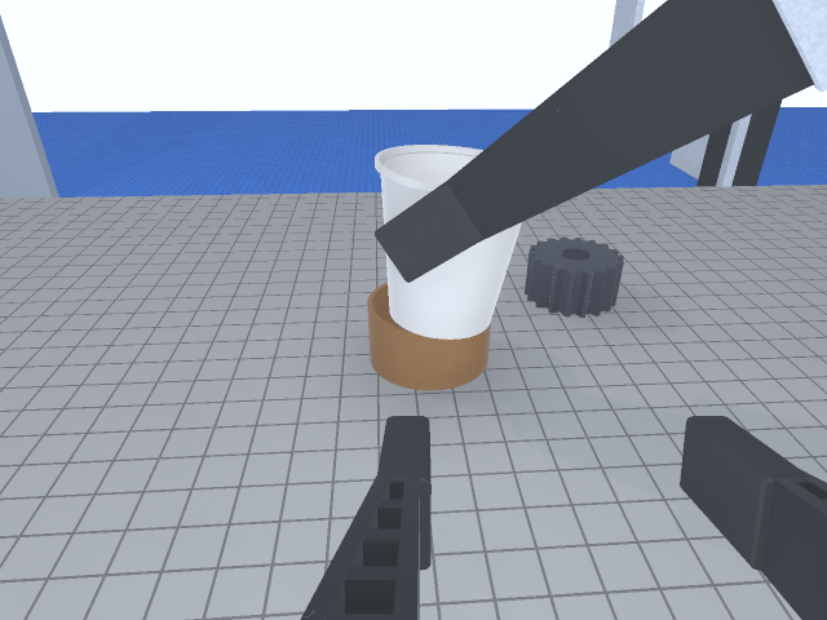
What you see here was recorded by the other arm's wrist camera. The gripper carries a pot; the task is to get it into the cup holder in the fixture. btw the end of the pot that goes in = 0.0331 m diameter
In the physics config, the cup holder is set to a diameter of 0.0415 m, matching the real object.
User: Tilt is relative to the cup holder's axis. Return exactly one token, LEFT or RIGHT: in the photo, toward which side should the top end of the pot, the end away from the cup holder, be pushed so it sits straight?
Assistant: LEFT
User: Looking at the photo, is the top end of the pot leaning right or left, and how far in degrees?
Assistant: Right, 5°
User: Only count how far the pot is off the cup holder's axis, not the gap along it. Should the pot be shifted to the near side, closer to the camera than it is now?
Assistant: No
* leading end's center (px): (440, 312)
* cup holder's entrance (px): (429, 301)
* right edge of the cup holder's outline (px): (487, 302)
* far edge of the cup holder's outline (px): (430, 276)
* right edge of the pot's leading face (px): (490, 317)
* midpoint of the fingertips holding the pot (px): (437, 223)
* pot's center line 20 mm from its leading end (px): (447, 256)
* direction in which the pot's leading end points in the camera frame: [-0.09, 0.87, 0.49]
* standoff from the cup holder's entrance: 5.4 mm
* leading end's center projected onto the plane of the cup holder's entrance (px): (439, 327)
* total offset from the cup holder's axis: 18.3 mm
